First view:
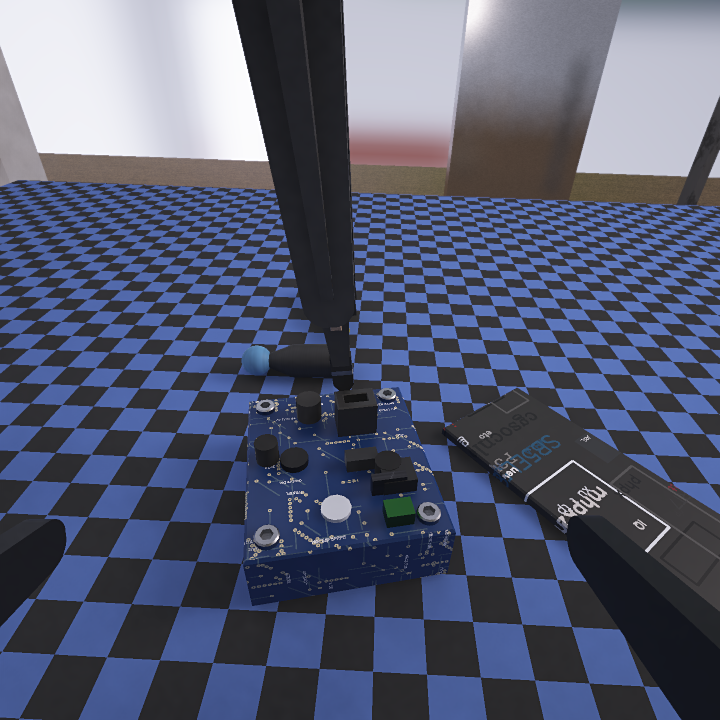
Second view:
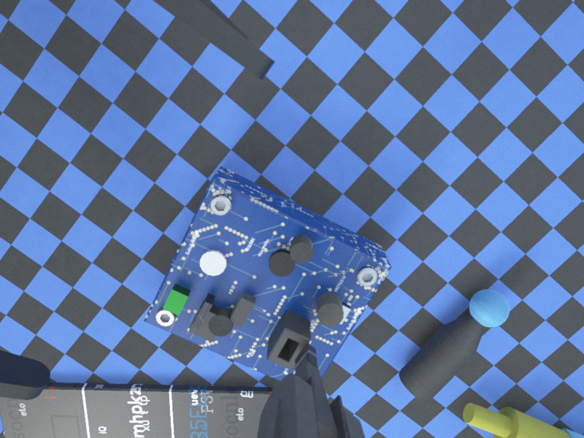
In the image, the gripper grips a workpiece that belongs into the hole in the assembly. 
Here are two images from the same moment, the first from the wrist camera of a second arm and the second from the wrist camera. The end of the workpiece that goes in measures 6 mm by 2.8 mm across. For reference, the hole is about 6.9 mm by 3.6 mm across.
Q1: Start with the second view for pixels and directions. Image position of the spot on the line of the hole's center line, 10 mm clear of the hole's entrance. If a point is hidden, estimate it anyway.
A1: [288, 371]
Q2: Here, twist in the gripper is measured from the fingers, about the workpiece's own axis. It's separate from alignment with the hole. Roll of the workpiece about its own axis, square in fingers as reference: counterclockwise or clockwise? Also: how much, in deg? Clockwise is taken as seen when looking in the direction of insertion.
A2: counterclockwise, 1.4 degrees
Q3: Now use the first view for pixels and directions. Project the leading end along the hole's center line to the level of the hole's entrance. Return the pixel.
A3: [344, 390]
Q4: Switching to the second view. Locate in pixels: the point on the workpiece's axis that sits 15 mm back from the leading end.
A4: [306, 376]
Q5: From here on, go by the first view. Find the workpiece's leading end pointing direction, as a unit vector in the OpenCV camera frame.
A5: [0.06, 0.78, 0.62]
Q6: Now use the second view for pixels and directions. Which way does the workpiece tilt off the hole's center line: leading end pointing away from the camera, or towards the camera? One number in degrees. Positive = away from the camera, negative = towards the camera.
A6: 6.4
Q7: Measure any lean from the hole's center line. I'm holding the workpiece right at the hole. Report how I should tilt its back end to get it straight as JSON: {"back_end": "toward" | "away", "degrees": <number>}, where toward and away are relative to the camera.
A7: {"back_end": "away", "degrees": 6.4}
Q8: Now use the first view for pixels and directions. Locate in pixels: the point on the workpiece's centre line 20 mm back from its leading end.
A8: [337, 334]
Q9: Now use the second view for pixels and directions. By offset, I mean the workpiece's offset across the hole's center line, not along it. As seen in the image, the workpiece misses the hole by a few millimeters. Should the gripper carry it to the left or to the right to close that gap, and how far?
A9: To the left, 4.7 mm
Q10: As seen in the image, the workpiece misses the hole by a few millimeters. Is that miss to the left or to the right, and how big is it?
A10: To the right, 4.7 mm
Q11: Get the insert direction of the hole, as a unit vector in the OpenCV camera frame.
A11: [0.00, -0.30, 0.95]
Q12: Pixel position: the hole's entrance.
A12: [288, 350]
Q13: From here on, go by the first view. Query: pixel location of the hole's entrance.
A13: [355, 397]
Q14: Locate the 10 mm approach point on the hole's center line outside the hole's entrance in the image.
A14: [356, 370]
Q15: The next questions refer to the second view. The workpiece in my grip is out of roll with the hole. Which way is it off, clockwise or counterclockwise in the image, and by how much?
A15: Clockwise, by 8.4°.
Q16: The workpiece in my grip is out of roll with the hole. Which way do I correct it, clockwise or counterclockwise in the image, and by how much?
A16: Counterclockwise, by 8.4°.
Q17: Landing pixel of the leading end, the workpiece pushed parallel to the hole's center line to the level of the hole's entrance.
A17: [305, 348]
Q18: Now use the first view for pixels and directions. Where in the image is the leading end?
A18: [344, 389]
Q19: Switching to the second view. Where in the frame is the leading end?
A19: [305, 349]
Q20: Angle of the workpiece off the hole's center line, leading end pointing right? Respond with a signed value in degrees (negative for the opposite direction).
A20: -0.2
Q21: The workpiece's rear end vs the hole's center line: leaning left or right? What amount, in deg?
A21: right, 0.2 degrees
